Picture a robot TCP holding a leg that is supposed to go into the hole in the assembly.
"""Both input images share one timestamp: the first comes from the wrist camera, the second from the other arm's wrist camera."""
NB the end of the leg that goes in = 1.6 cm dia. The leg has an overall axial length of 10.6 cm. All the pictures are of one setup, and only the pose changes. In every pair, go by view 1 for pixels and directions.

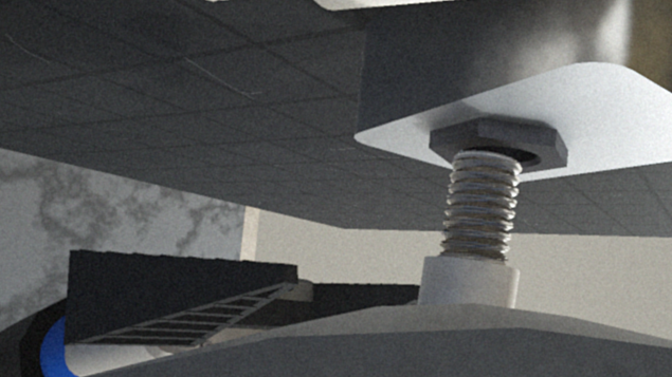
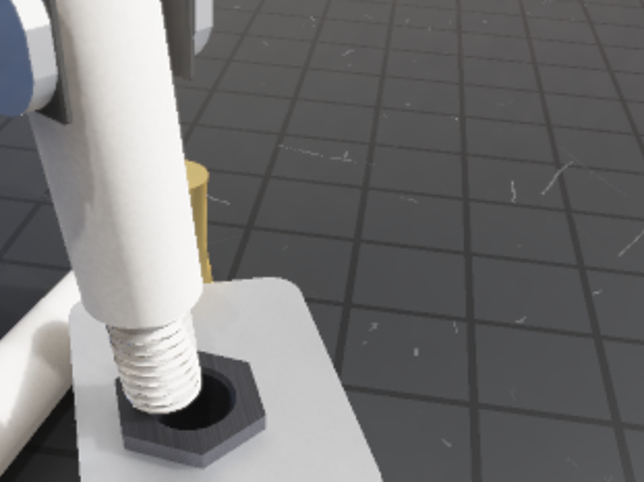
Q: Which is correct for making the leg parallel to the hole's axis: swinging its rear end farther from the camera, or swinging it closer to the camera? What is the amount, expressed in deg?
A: 2 degrees farther

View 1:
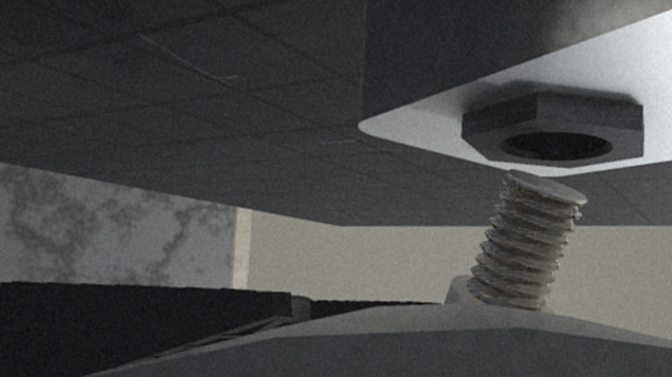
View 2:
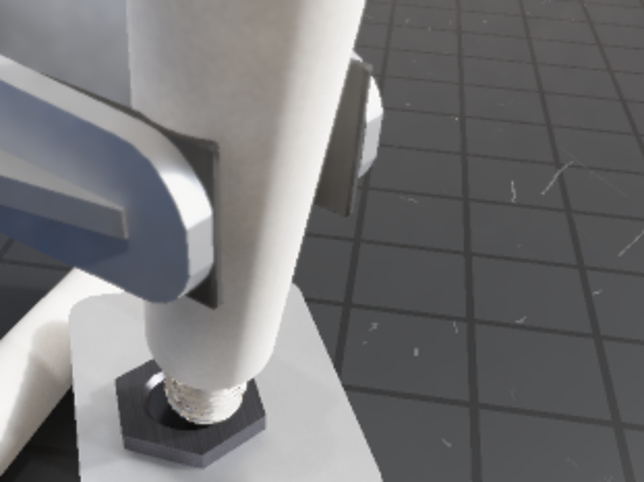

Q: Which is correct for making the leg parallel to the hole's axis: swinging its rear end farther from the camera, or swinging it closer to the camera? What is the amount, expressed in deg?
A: 17 degrees closer
